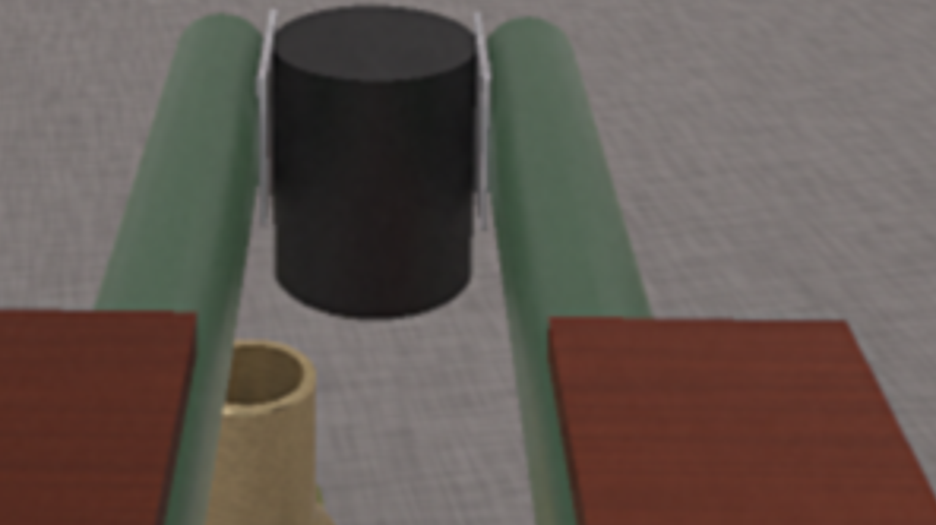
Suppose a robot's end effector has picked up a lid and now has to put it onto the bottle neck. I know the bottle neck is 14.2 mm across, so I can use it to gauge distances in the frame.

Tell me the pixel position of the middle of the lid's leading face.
[372, 270]

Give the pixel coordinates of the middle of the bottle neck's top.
[249, 374]

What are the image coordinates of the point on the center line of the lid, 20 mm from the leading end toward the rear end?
[374, 84]

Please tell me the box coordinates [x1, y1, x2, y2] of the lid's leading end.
[273, 223, 472, 322]

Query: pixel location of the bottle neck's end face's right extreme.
[316, 373]

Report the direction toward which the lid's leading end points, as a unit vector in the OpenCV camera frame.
[0.00, 0.97, 0.24]

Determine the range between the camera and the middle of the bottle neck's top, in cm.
18.8 cm

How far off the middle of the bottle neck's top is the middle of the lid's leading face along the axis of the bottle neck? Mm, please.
15.0 mm

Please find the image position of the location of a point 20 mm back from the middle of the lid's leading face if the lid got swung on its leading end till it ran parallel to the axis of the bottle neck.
[374, 84]

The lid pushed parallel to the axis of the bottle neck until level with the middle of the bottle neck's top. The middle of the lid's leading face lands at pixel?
[371, 402]

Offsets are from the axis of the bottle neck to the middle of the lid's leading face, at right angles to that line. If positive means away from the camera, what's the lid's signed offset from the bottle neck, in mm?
-5.5 mm

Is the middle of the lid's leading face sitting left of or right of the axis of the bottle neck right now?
right

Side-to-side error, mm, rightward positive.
12.7 mm
